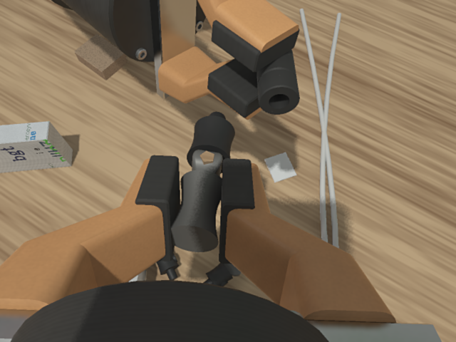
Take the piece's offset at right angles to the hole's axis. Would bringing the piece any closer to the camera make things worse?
No
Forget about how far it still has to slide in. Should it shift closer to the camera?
Yes
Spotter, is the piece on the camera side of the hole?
No
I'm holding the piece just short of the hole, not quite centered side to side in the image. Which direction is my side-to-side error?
Leftward.
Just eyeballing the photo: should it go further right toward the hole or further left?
It should go further right.
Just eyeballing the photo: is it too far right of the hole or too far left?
It's too far left.
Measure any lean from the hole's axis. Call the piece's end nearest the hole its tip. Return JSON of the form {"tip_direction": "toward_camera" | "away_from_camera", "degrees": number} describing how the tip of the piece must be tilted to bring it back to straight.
{"tip_direction": "toward_camera", "degrees": 7}
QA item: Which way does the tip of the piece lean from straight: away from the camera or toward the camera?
The tip leans 7° away from the camera.
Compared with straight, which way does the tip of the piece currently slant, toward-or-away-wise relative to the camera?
Away from the camera
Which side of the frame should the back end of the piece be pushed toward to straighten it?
Right
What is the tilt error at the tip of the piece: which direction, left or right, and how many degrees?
Right, 6°
